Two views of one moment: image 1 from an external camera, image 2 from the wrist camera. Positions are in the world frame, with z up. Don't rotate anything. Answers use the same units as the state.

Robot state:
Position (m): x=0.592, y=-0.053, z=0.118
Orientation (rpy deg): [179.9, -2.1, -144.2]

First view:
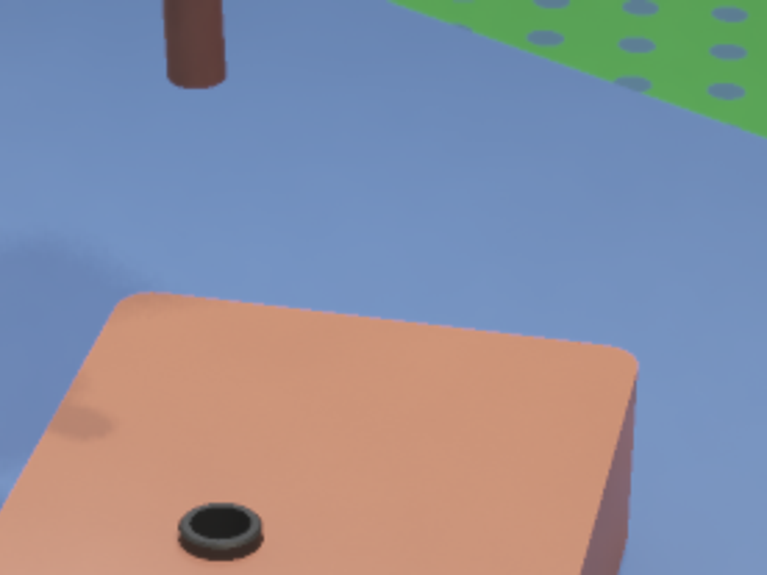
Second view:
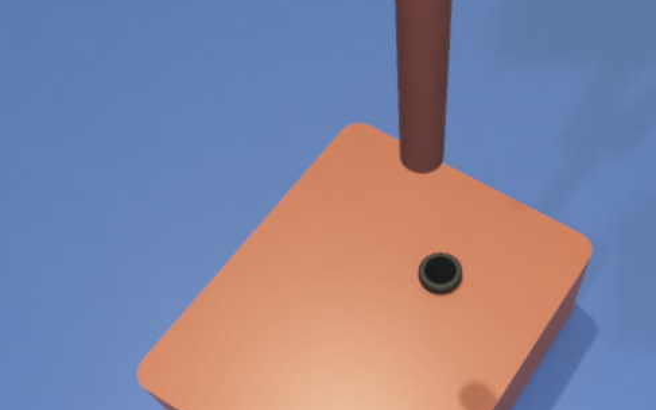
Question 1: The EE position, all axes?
x=0.592, y=-0.053, z=0.118
